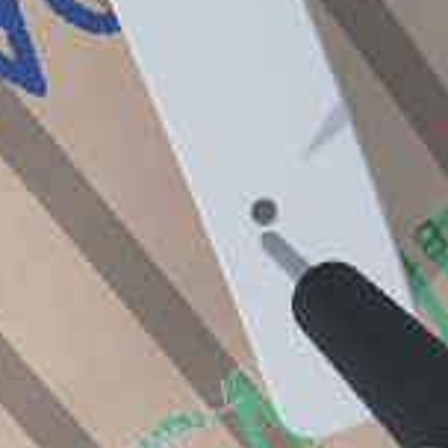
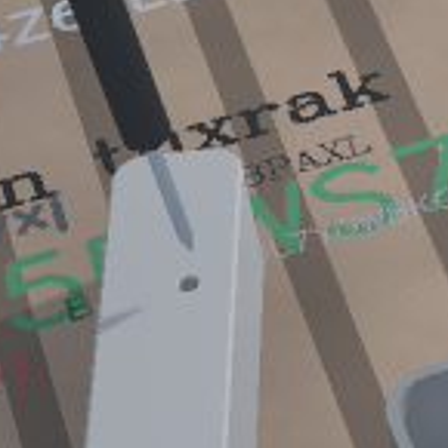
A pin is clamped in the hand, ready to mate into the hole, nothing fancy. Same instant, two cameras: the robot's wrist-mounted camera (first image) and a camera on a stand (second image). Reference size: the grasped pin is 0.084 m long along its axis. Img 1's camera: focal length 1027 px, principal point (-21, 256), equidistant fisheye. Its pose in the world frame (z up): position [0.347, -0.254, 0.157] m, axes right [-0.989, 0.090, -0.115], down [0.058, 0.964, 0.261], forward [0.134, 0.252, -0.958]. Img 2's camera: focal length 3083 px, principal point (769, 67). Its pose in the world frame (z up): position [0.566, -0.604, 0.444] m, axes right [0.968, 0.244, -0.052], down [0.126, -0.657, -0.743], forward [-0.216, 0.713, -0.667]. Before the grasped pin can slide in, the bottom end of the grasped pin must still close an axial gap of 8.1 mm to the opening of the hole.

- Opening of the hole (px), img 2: (187, 283)
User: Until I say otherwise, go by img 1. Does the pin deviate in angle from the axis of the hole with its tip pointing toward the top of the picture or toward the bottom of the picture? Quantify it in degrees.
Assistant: 0°
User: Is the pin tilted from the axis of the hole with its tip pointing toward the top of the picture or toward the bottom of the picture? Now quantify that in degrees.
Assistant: 0°
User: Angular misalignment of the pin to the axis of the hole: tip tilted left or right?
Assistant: Left
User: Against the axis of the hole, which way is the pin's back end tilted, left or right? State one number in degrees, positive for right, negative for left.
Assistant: 7
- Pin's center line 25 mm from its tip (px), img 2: (156, 159)
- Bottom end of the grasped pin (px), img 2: (191, 251)
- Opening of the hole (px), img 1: (265, 211)
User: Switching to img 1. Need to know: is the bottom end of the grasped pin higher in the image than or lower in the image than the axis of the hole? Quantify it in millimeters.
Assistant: 1.6 mm lower
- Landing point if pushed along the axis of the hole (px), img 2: (198, 279)
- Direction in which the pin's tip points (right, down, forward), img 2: [0.16, 0.76, 0.62]
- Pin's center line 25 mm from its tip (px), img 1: (314, 284)
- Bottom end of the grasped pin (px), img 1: (262, 234)
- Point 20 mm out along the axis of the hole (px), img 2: (169, 213)
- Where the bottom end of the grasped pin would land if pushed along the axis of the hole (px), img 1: (254, 221)
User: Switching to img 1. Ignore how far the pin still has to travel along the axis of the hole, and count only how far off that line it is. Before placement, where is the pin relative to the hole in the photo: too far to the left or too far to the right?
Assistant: It's too far to the left.
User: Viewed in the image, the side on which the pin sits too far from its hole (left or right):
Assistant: Left
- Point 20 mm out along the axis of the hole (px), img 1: (287, 244)
